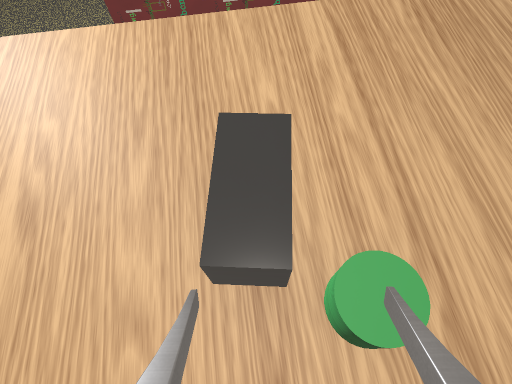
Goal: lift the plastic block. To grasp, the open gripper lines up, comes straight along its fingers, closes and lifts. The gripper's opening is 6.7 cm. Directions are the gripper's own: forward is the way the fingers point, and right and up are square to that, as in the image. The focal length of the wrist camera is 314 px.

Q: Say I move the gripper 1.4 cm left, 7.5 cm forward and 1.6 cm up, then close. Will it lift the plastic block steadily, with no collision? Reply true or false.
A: true

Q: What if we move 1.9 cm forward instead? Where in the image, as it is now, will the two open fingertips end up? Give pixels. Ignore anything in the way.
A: [206, 265] and [368, 262]

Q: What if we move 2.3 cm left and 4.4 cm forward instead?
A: [166, 235] and [303, 233]
